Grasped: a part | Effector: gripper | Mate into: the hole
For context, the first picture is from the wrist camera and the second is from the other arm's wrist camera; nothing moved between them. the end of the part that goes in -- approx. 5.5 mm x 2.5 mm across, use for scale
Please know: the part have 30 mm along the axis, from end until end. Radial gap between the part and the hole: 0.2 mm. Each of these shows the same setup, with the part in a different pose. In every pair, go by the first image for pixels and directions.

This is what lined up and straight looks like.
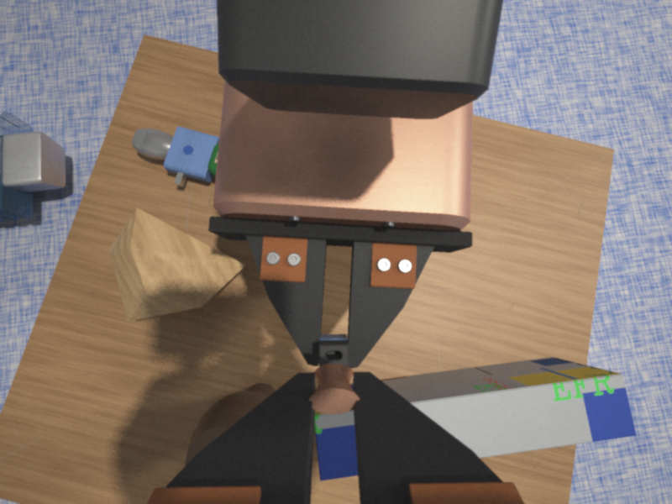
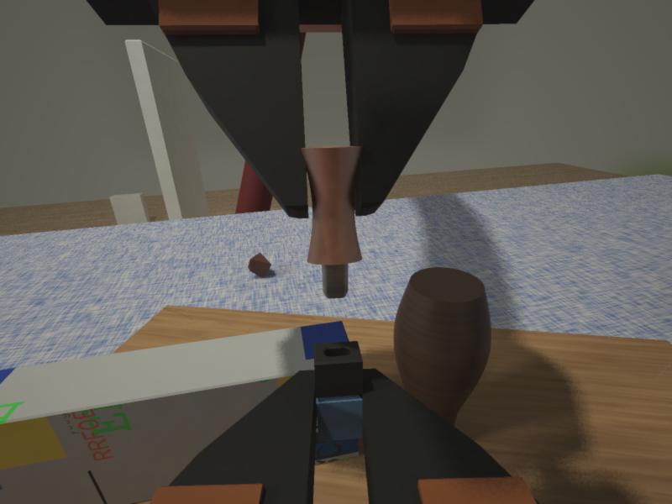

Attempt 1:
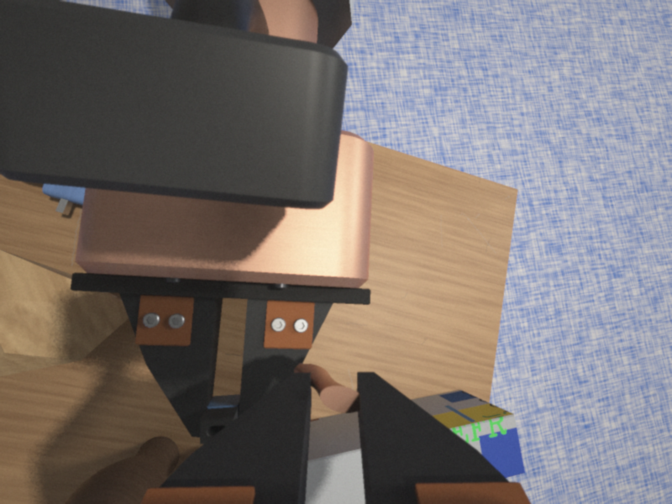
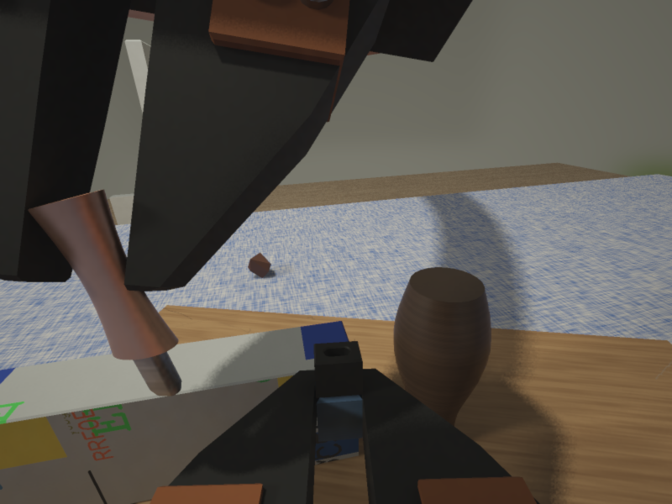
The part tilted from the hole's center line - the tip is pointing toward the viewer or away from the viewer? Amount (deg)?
Away, 2°

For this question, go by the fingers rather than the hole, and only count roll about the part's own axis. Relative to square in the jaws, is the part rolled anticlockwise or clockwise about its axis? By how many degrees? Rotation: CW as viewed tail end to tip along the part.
Clockwise, 20°

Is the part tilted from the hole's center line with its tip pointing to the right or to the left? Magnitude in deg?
Left, 12°

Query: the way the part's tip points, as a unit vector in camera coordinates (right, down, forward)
[-0.38, 0.08, 0.92]

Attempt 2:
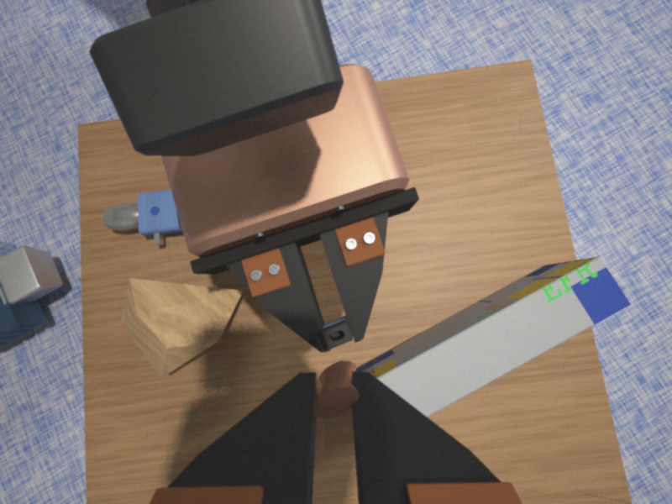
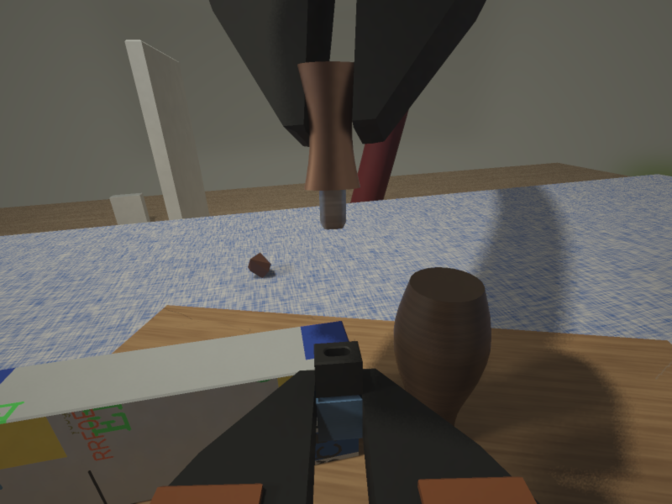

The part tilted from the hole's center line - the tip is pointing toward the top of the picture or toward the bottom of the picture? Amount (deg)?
0°

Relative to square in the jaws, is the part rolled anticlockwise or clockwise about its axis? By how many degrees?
Anticlockwise, 22°

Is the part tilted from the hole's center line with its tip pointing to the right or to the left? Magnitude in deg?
0°

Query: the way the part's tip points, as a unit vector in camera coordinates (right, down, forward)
[0.03, 0.06, 1.00]

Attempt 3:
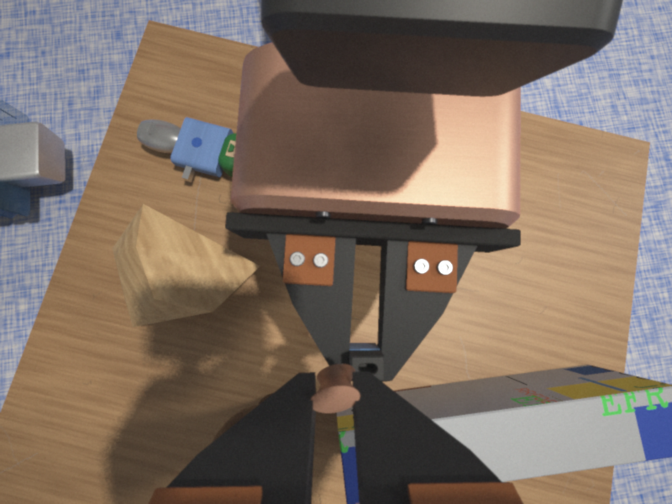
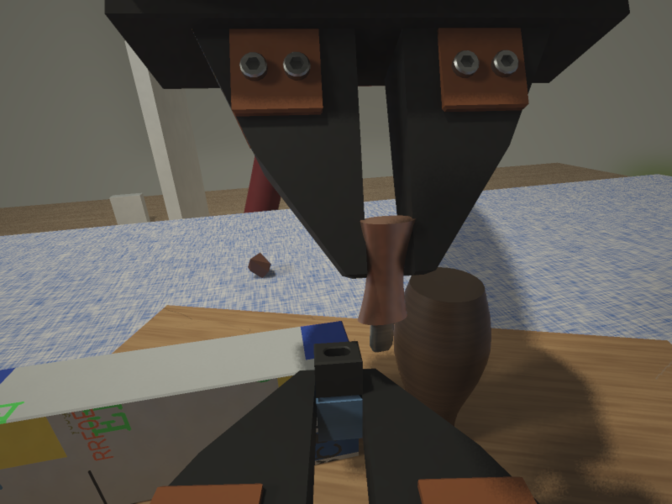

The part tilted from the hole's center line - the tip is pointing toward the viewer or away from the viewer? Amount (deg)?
Away, 2°

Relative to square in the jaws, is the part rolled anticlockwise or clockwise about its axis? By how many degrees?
Anticlockwise, 10°

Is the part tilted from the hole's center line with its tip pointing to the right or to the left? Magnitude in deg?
Right, 1°

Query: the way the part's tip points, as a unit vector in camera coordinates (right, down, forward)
[0.01, 0.11, 0.99]

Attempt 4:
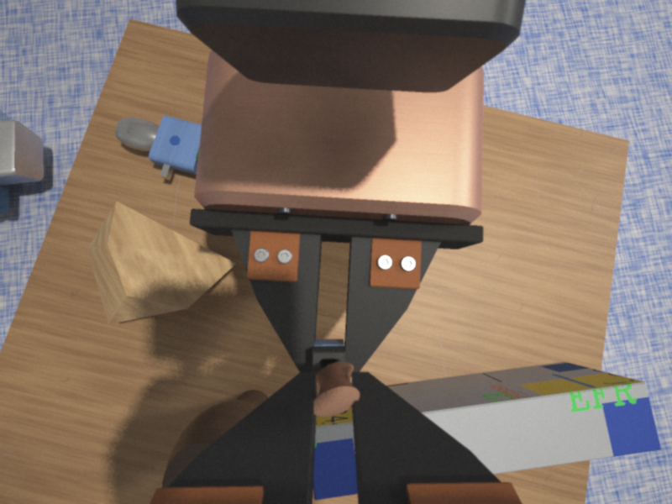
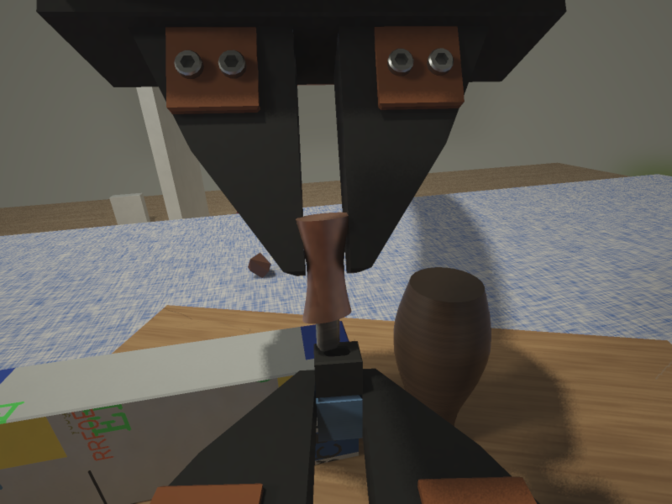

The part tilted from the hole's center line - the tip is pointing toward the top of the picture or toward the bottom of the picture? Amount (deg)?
0°

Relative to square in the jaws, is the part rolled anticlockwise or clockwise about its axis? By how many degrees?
Anticlockwise, 19°

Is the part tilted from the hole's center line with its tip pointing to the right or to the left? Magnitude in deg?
0°

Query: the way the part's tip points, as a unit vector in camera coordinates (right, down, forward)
[-0.01, 0.08, 1.00]
